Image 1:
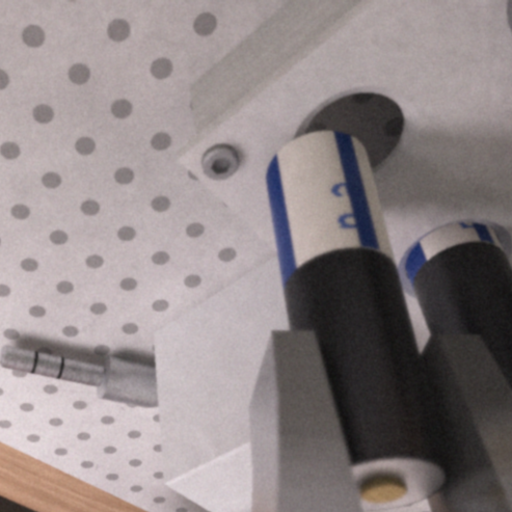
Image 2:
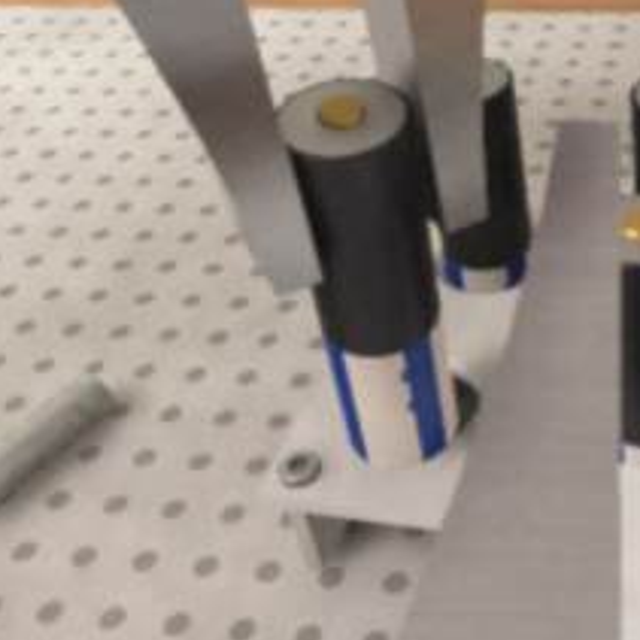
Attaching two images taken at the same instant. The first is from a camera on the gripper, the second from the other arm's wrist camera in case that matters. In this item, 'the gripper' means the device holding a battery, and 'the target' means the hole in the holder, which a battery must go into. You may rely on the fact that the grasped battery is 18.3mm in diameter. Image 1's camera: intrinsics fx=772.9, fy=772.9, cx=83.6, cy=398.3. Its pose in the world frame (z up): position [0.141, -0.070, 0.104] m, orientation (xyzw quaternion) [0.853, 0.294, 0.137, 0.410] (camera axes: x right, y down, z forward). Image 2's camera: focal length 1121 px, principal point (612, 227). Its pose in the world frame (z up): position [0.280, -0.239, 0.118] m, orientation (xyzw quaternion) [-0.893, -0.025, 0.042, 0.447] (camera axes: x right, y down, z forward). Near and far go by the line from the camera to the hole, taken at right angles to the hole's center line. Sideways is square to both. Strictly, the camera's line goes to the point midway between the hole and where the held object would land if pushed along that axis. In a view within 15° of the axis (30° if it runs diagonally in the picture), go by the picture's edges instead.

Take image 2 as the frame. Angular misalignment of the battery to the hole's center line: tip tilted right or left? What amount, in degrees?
1° left
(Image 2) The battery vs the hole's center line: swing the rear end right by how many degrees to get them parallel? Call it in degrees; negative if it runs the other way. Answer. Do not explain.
-1
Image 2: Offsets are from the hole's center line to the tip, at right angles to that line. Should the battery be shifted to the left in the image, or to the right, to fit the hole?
It should be shifted to the right.
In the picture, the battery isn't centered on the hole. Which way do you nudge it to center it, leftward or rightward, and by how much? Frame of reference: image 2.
Rightward, 4.6 mm
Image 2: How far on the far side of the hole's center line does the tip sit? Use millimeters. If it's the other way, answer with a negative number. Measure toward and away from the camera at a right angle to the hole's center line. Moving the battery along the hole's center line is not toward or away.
-6.2
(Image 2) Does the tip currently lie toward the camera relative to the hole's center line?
Yes
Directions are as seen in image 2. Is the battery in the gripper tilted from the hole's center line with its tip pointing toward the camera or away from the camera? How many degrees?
6° away
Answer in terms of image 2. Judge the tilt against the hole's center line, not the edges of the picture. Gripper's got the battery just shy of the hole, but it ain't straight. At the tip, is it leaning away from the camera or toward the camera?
Away
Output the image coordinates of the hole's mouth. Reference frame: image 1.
(354, 144)
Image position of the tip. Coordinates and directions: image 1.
(315, 169)
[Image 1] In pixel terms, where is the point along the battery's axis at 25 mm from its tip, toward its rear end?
(337, 271)
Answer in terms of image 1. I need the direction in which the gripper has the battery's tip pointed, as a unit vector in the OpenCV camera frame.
[0.01, -0.85, 0.53]
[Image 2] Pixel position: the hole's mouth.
(425, 398)
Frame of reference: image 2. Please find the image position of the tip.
(403, 425)
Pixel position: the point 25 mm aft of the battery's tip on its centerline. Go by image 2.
(383, 325)
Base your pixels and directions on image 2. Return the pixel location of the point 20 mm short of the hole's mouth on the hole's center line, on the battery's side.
(406, 312)
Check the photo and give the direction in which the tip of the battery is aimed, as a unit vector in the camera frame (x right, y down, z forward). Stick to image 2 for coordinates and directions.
[0.00, 0.74, 0.67]
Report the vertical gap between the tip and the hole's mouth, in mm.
1.1
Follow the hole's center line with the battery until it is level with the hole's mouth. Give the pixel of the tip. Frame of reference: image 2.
(404, 430)
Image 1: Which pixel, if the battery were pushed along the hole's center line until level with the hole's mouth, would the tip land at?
(314, 166)
